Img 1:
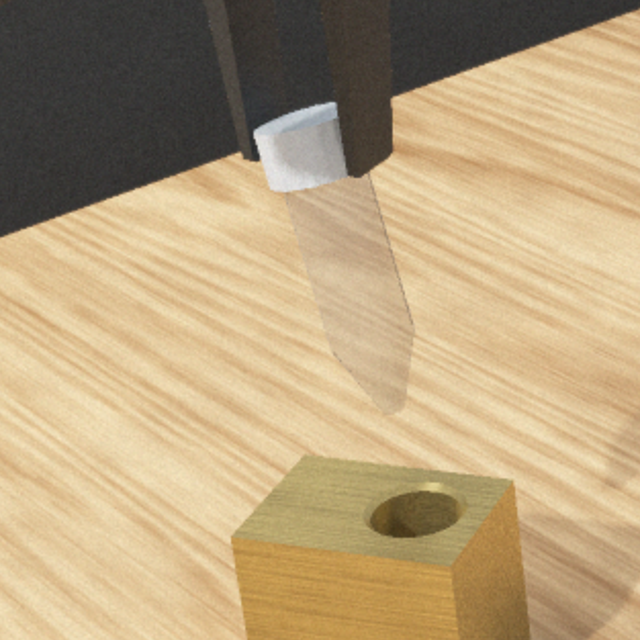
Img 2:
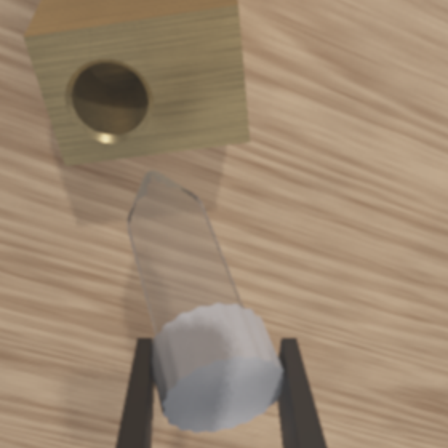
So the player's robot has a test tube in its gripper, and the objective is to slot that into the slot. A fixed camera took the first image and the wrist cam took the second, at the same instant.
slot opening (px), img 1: x=415, y=509
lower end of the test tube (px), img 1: x=394, y=410
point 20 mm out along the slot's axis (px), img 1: x=406, y=436
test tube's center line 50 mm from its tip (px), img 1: x=336, y=215
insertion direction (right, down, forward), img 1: [0.06, 0.91, 0.41]
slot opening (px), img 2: x=109, y=103
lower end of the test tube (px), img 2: x=152, y=178
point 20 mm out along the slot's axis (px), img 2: x=102, y=139
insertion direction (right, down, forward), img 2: [0.00, -0.71, 0.70]
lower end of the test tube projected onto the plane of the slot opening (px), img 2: x=154, y=145
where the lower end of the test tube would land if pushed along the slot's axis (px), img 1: x=402, y=473
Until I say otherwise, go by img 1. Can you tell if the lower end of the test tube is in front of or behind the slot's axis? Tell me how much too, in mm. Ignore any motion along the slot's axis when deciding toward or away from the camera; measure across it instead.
behind, 17.8 mm
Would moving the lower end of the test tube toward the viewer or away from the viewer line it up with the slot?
toward
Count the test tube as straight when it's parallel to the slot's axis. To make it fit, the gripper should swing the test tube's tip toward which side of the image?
Left
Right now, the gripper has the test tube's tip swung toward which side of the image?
Right
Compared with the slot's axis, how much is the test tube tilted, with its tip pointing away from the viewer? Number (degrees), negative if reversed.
-11
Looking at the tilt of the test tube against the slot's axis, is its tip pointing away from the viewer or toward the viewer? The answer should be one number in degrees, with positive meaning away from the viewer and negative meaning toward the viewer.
-11
